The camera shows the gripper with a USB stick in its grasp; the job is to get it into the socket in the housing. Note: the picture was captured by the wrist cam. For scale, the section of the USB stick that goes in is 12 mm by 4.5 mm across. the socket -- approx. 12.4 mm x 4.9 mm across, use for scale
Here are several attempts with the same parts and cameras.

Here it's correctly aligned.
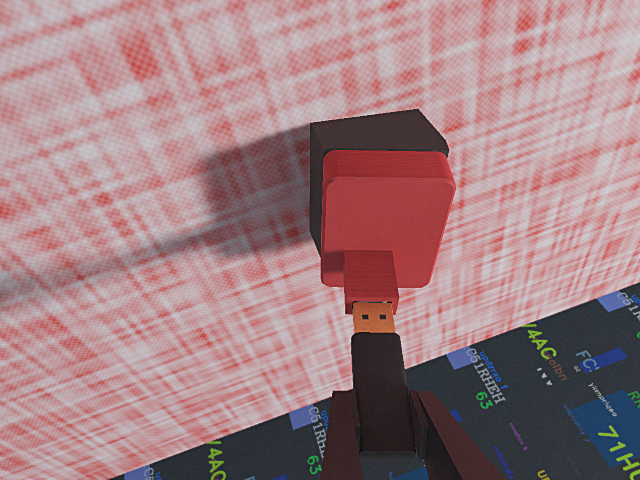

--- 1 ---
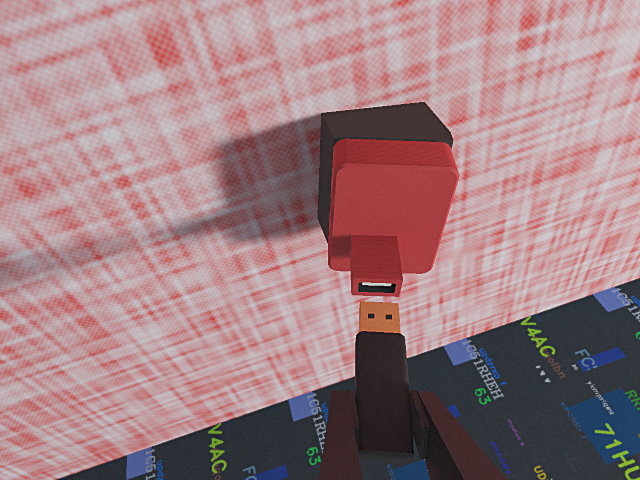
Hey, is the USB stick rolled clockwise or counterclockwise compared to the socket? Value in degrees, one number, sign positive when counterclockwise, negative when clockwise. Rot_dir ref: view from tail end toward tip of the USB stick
1
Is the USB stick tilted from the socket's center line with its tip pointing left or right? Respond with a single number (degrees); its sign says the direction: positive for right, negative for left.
2
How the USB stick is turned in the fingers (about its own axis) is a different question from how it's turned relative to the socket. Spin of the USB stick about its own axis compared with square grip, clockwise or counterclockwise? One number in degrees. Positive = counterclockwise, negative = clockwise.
0
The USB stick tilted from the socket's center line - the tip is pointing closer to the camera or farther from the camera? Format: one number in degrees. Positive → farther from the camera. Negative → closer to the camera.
0
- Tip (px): [378, 305]
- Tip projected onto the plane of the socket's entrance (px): [376, 283]

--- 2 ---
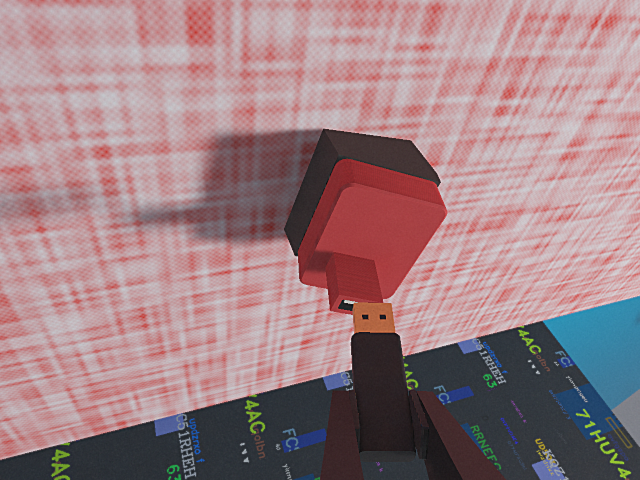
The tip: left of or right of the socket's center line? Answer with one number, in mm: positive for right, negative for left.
4.9
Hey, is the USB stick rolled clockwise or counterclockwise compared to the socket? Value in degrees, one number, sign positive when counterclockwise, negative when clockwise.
18
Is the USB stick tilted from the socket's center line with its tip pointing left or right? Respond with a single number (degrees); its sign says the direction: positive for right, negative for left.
4
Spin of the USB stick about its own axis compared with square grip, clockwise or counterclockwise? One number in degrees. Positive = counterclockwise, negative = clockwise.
0
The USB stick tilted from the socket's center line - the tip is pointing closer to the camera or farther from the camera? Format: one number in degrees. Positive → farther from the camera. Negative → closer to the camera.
-1
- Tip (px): [371, 306]
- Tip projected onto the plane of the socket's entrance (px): [368, 287]

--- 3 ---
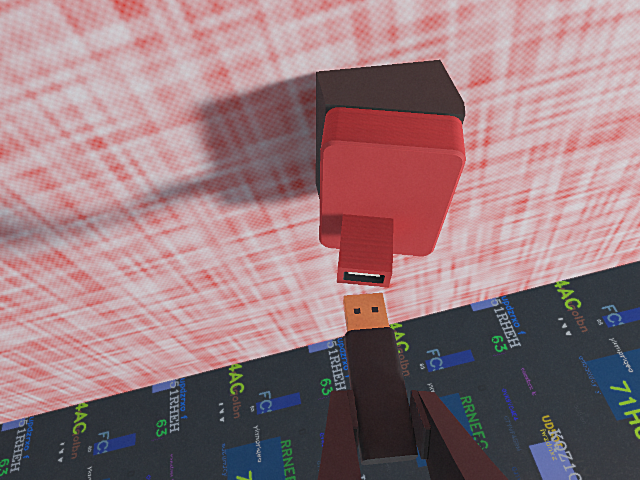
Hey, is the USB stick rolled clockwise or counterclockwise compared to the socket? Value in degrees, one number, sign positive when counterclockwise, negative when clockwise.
0
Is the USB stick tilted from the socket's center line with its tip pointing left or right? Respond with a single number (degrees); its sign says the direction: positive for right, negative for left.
-11
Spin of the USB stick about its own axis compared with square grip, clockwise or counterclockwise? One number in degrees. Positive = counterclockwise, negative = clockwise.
0
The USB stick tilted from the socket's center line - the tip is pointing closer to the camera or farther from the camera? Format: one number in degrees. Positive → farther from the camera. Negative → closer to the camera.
-1
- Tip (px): [362, 297]
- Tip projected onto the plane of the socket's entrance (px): [363, 285]

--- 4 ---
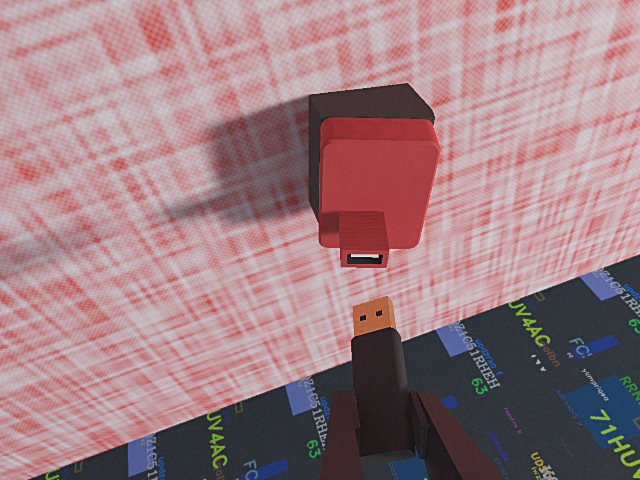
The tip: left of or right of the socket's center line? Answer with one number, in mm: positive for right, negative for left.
1.1
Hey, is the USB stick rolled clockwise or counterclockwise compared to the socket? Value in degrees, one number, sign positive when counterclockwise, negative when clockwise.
29
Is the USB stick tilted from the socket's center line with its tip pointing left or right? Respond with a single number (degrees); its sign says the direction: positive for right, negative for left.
1
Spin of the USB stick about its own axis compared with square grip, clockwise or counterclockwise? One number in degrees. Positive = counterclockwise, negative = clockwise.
29
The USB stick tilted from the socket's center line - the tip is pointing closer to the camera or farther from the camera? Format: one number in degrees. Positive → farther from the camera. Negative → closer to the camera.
-2
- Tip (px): [372, 304]
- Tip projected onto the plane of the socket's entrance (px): [367, 256]

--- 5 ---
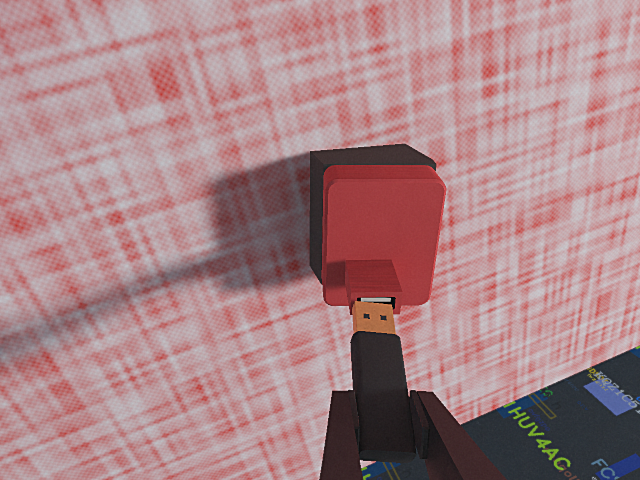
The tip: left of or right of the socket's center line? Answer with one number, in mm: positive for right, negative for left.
-1.5
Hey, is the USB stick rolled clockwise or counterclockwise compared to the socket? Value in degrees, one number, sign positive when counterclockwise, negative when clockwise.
-8
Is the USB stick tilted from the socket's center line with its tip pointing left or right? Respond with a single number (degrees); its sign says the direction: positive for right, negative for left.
6
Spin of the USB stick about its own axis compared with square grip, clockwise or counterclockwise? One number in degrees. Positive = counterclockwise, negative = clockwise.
-8
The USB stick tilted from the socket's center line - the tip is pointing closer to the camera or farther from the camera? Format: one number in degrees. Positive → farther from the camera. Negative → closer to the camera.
-16
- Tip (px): [371, 306]
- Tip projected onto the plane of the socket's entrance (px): [370, 302]

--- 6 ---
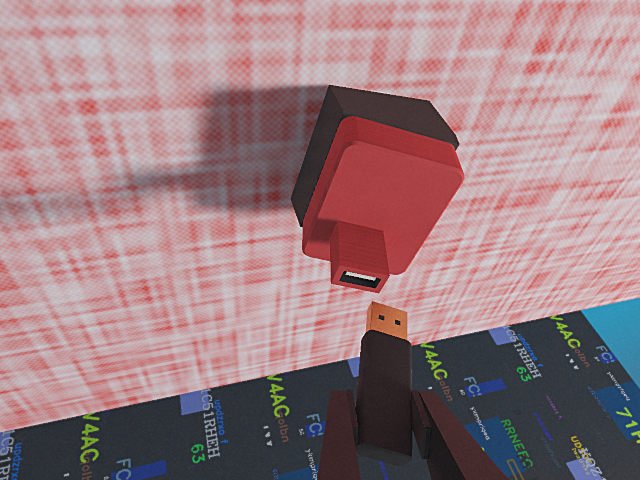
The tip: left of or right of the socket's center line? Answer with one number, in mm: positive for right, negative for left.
7.4
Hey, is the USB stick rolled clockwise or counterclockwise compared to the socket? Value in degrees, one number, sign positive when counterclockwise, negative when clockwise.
0
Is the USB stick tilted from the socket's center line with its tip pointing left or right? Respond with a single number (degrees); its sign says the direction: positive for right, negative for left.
7
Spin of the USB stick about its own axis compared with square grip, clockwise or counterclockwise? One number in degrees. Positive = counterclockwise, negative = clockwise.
-16
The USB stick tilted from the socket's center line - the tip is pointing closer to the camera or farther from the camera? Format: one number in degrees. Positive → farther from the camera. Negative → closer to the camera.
3
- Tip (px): [387, 310]
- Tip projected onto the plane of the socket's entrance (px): [385, 298]

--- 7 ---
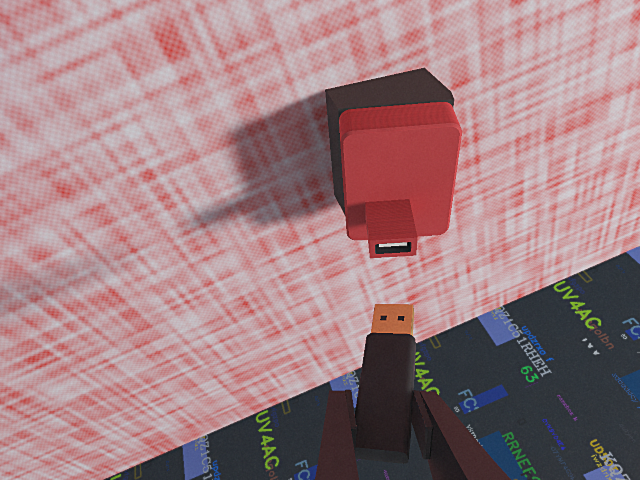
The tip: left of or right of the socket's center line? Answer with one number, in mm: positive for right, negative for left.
-2.5
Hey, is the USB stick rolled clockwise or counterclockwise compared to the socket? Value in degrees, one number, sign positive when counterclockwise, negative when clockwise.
7
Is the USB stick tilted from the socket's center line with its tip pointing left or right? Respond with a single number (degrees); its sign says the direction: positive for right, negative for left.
11
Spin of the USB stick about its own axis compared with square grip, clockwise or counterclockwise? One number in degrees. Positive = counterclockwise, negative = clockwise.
14
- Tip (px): [394, 308]
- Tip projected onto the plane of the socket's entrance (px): [386, 254]
